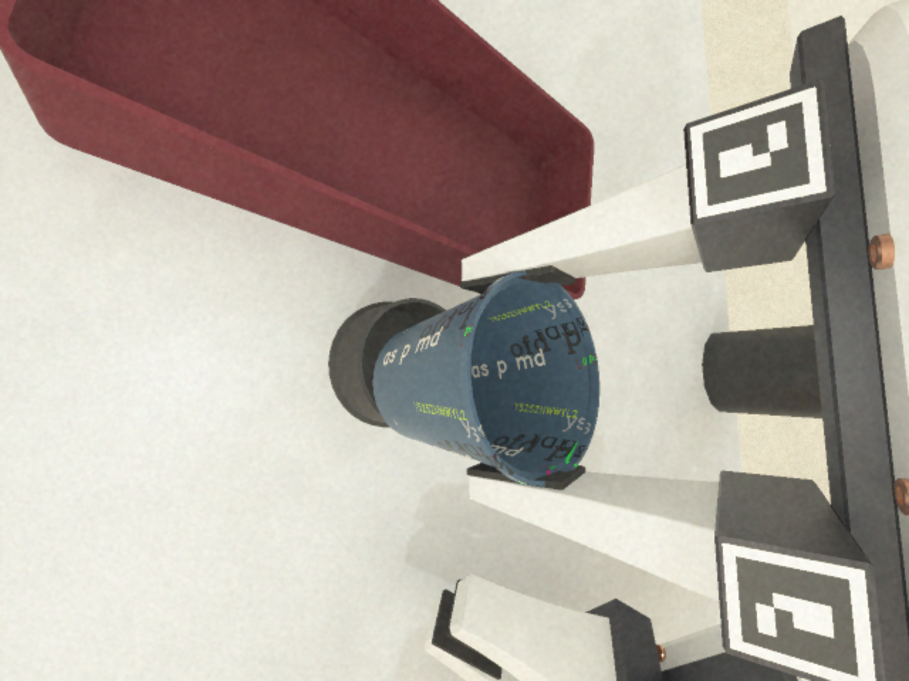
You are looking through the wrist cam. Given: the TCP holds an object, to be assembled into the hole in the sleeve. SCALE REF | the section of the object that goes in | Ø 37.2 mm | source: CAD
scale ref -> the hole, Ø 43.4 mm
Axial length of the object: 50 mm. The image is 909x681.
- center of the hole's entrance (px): (419, 362)
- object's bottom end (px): (422, 382)
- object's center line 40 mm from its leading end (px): (514, 376)
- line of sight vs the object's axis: 36 degrees
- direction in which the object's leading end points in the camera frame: [-0.65, 0.12, 0.75]
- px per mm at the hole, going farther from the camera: 2.4
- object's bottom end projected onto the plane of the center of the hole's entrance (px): (411, 382)
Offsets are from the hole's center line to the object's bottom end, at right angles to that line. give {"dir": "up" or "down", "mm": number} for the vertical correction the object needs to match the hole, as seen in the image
{"dir": "up", "mm": 7}
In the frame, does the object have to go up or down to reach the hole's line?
It has to go up in the frame.
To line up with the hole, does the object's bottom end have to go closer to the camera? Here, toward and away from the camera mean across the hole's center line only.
no
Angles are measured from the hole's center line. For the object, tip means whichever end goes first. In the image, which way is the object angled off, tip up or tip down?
Tip down
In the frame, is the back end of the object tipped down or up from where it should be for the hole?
up
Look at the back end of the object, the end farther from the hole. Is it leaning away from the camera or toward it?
Away
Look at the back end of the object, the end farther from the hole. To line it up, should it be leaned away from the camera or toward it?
Toward it
